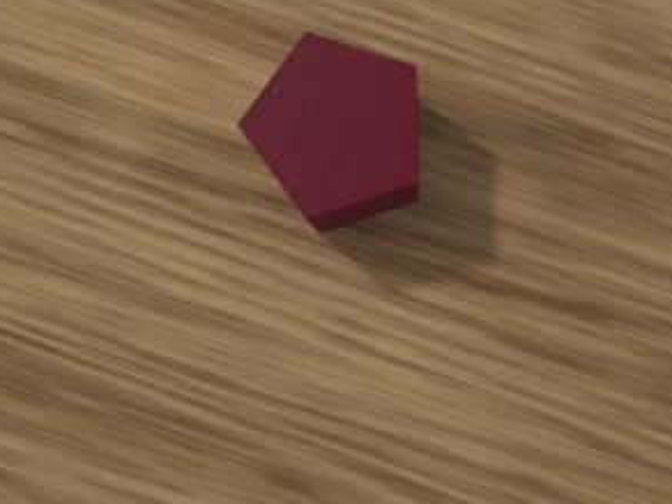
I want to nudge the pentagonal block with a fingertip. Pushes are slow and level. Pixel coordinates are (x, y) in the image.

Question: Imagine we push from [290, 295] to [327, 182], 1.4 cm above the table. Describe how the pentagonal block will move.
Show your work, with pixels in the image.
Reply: In the image, it goes mostly up.
The center of mass is at [341, 137].
The push's line passes through the center of mass.
Pushing up, through the center of mass, slides it with almost no turn.
Answer: It slides along with almost no turn.
